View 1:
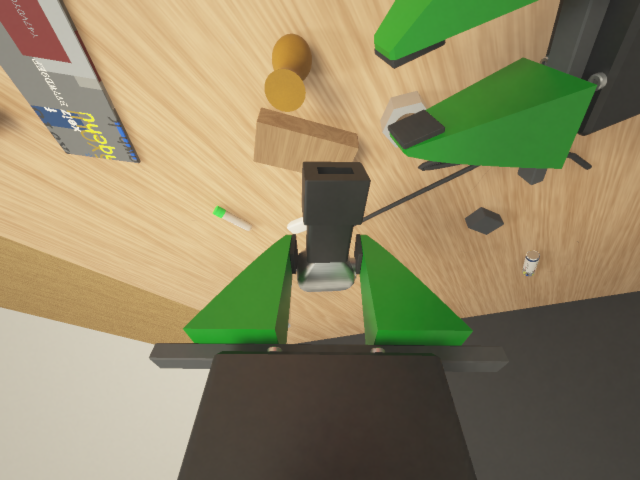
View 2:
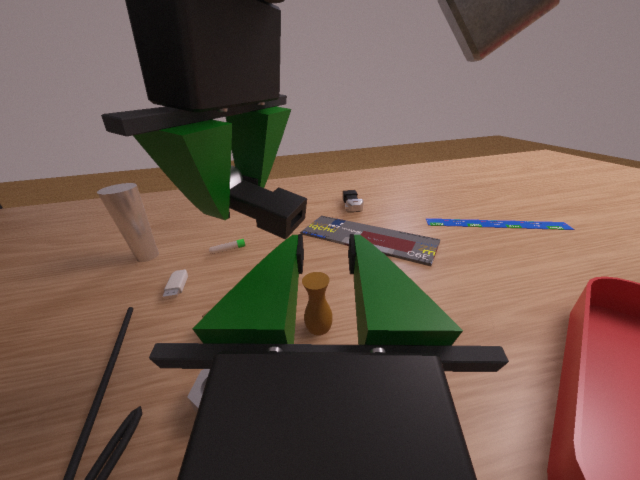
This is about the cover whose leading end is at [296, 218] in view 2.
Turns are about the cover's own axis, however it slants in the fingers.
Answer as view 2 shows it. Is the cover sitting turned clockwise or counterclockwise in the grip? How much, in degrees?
counterclockwise, 7°
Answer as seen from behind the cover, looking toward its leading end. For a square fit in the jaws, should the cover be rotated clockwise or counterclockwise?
counterclockwise
